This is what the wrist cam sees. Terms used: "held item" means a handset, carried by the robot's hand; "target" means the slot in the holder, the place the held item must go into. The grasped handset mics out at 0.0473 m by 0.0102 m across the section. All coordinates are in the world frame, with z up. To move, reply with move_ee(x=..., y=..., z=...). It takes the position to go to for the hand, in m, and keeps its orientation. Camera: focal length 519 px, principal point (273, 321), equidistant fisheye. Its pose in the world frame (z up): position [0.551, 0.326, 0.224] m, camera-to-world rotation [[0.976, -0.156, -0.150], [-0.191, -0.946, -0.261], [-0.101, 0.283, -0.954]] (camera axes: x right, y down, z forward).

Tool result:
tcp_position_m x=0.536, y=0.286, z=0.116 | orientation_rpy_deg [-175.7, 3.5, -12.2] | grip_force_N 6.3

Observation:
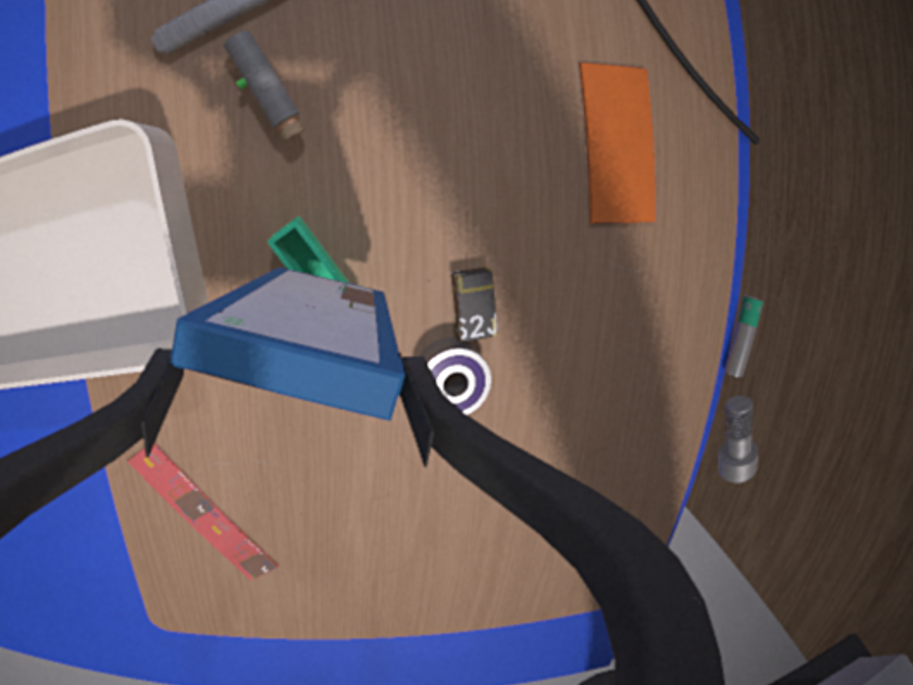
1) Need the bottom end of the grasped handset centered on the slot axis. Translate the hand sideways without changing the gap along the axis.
move_ee(x=0.531, y=0.291, z=0.116)
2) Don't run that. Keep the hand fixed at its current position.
move_ee(x=0.536, y=0.286, z=0.116)
